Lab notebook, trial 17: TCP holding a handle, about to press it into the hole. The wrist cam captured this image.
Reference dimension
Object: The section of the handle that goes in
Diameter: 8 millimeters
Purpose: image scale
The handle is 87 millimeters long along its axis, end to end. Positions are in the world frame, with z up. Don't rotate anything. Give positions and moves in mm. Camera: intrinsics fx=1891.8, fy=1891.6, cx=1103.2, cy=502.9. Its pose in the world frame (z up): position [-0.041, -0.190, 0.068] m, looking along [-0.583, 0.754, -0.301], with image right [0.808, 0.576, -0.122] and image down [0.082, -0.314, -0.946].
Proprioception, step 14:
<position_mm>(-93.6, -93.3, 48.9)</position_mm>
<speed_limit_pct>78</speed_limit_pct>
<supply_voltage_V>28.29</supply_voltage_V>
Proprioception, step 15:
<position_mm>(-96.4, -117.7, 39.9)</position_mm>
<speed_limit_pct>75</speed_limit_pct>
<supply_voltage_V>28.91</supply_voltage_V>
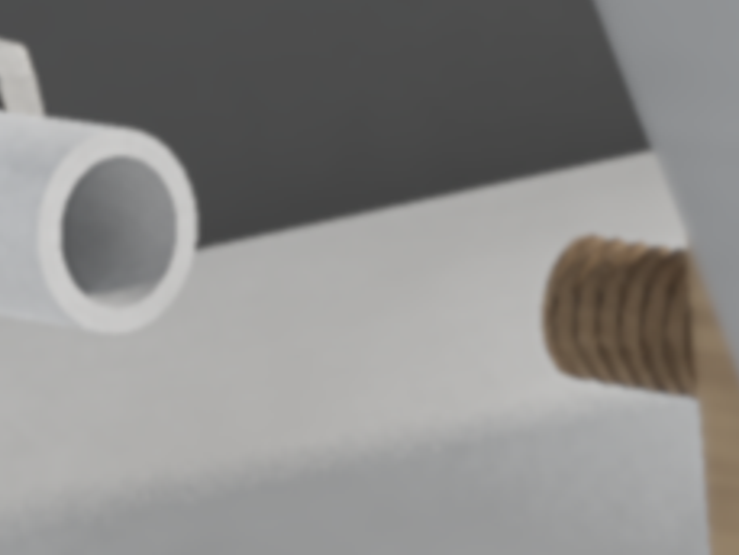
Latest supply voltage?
28.91 V

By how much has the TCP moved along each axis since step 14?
(-2.8, -24.4, -9.0)
